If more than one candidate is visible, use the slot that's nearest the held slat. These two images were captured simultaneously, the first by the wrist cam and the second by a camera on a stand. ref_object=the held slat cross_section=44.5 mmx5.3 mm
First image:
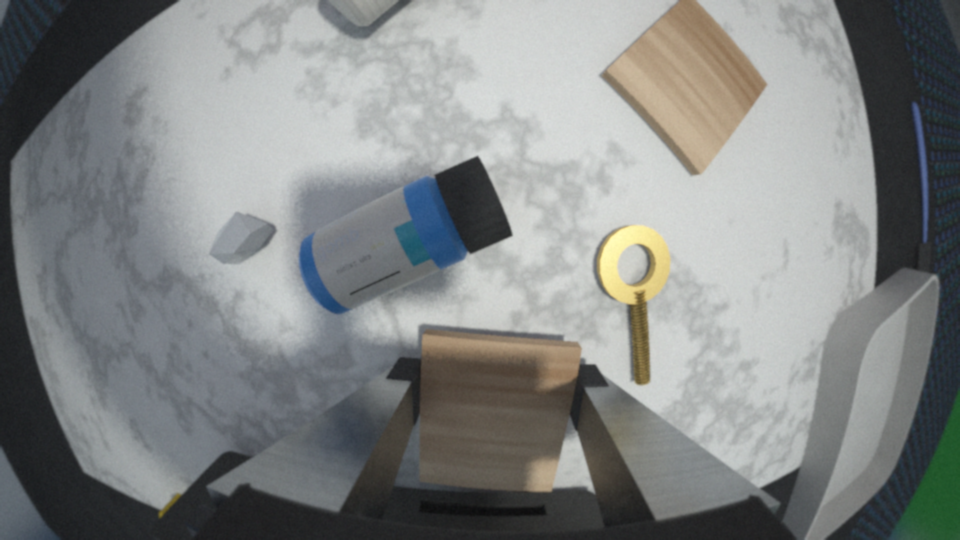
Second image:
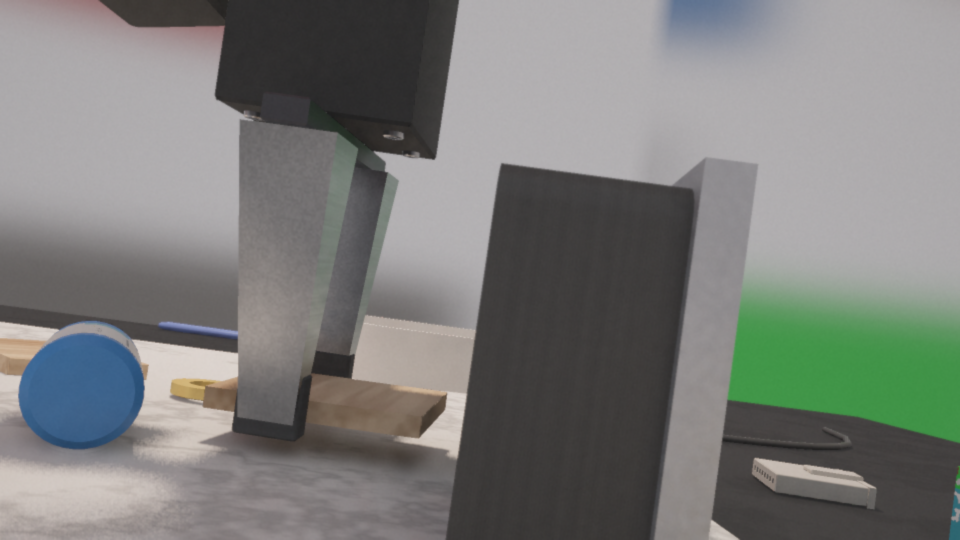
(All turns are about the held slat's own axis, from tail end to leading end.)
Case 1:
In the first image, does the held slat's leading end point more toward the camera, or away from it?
Away
